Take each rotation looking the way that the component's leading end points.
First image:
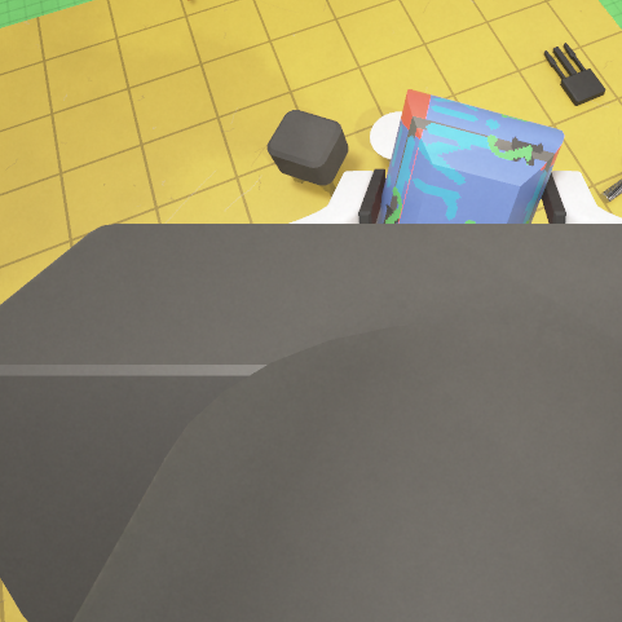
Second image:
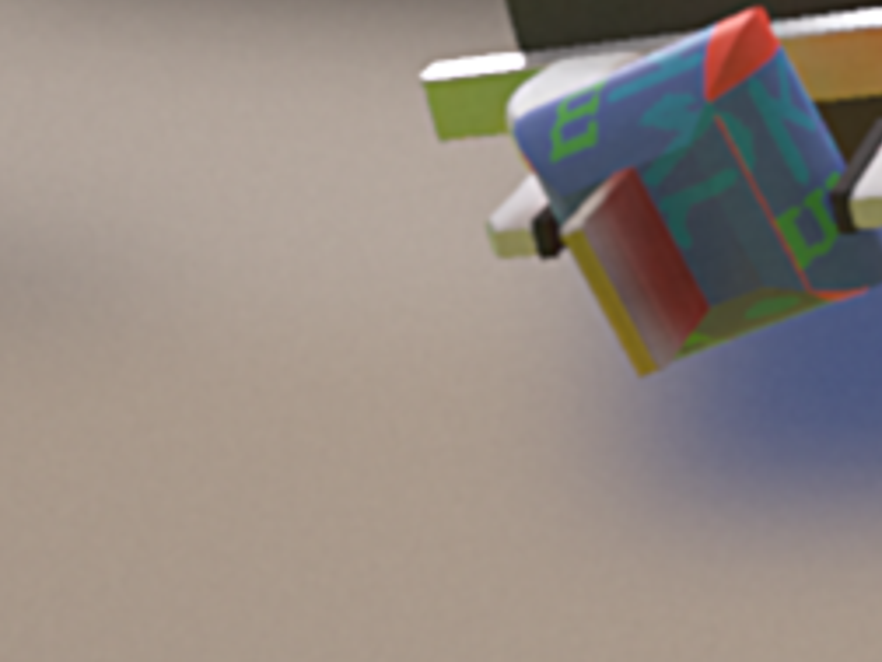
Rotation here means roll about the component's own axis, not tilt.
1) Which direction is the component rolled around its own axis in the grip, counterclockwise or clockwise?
Clockwise

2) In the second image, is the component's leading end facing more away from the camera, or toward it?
Toward
